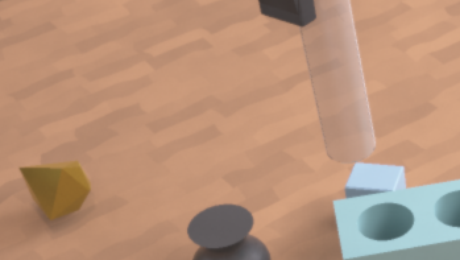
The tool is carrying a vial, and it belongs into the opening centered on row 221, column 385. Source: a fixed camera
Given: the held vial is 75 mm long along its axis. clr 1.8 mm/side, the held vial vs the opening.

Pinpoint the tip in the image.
(351, 149)
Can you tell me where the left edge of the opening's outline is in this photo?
(356, 225)
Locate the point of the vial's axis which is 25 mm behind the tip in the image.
(339, 90)
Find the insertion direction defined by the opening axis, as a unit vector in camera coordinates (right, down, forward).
[0.06, 0.71, 0.70]
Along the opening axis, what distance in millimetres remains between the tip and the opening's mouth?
29 mm
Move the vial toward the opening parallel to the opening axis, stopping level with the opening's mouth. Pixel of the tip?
(360, 210)
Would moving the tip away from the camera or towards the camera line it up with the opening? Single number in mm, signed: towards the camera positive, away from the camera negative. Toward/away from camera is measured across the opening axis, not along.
8
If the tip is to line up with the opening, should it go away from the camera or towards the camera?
towards
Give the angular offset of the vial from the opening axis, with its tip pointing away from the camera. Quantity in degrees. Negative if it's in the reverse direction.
-2.3
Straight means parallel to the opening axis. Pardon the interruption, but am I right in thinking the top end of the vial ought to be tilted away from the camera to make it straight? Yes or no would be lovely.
No
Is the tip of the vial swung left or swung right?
It's swung right.
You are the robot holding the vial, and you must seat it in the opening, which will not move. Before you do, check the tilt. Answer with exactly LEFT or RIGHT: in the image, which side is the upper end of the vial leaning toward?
LEFT
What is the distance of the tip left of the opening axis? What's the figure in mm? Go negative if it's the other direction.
9
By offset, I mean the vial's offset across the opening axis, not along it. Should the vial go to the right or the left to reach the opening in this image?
The right
